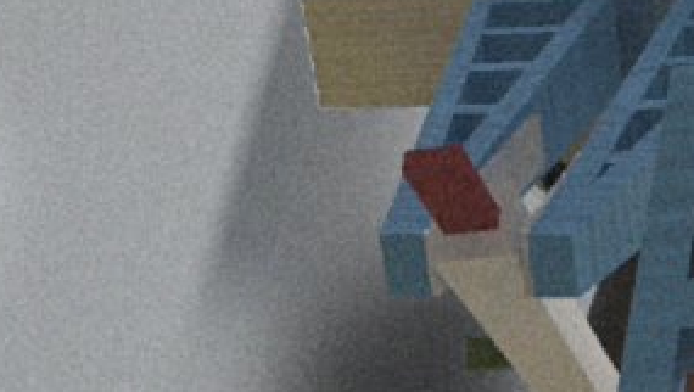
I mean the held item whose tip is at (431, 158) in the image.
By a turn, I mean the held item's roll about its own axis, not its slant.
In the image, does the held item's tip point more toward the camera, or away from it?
toward
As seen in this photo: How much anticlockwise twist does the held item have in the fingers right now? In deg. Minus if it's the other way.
7
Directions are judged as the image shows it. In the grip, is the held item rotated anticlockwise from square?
yes
